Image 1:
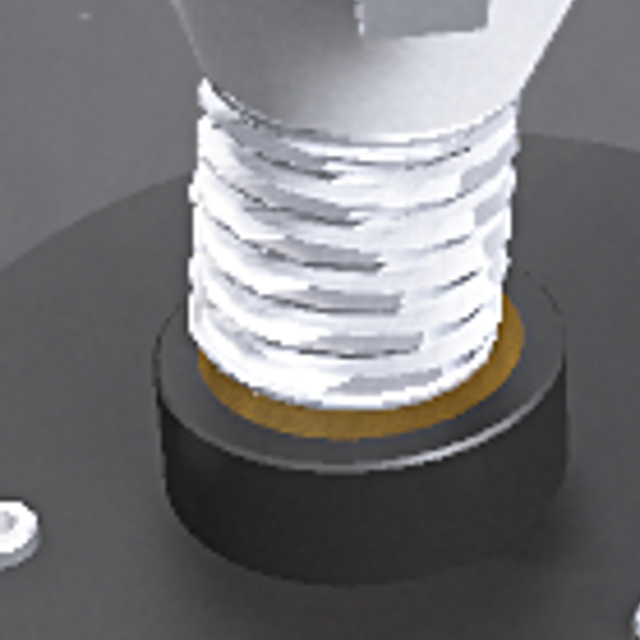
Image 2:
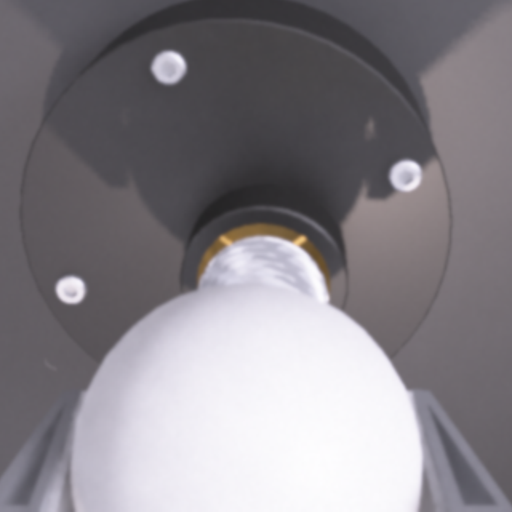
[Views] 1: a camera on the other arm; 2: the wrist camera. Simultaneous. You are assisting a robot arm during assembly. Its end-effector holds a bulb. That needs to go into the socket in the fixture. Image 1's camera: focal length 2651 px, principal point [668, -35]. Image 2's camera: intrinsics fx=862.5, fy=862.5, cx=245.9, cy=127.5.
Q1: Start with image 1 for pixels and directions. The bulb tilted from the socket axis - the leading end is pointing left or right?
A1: Left

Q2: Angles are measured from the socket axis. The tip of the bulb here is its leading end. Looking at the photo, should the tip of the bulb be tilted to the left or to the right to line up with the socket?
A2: To the right.

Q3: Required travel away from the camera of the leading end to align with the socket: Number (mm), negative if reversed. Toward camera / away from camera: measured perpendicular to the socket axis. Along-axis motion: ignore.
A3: +0.1

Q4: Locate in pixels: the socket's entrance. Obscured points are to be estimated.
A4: [361, 340]

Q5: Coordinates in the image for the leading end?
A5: [344, 327]

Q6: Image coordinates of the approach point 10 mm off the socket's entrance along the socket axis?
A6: [354, 238]

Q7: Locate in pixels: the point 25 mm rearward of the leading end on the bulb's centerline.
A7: [363, 63]

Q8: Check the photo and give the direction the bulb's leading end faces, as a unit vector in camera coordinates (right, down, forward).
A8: [-0.11, 0.89, 0.44]

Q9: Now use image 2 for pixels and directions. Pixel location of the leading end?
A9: [262, 293]

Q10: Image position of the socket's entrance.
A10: [263, 284]

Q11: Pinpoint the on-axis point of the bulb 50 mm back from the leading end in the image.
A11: [248, 434]

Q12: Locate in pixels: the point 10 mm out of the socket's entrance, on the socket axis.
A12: [260, 310]

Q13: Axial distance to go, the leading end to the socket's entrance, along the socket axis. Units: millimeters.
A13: 1.4 mm

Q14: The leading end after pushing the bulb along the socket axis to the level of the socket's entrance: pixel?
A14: [263, 290]

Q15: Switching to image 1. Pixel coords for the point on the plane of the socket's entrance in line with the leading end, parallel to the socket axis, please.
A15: [345, 341]

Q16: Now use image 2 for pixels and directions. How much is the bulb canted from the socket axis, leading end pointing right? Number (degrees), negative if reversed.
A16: 0
